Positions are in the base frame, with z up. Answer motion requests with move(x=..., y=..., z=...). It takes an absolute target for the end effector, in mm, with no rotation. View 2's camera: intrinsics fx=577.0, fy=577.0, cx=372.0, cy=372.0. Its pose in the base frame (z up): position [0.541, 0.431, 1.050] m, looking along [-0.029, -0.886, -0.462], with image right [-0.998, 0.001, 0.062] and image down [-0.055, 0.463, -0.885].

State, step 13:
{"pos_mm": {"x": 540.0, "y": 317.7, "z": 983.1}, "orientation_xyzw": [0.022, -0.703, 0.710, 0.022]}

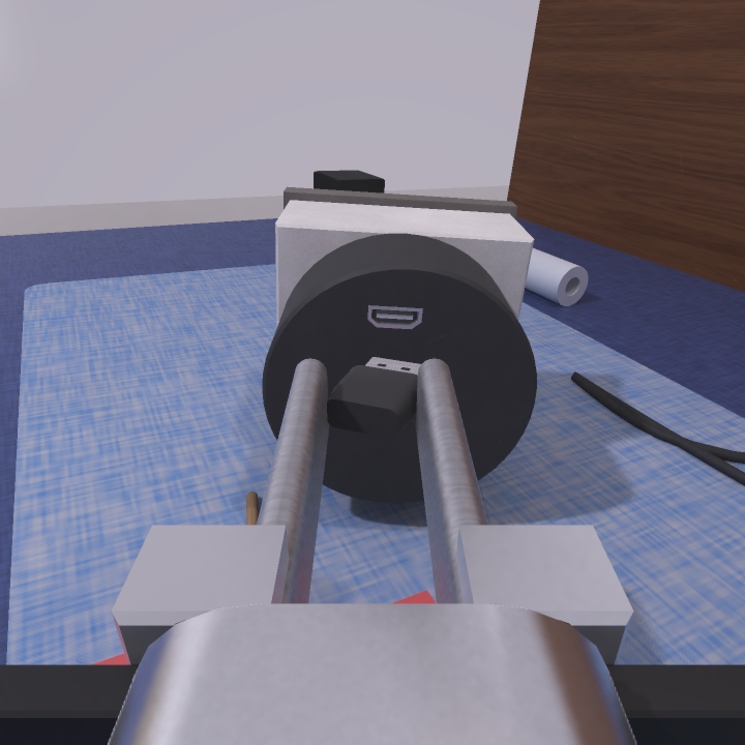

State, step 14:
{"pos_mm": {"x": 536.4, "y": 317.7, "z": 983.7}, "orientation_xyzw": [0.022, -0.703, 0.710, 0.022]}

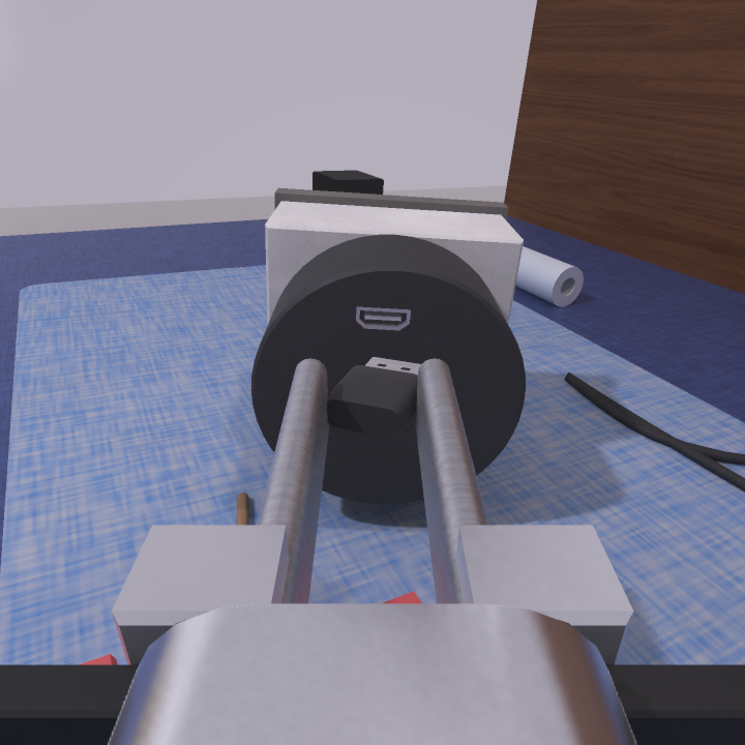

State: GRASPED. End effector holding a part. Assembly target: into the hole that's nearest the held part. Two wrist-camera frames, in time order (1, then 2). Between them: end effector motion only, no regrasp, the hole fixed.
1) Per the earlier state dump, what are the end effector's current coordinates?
{"x": 536.4, "y": 317.7, "z": 983.7}
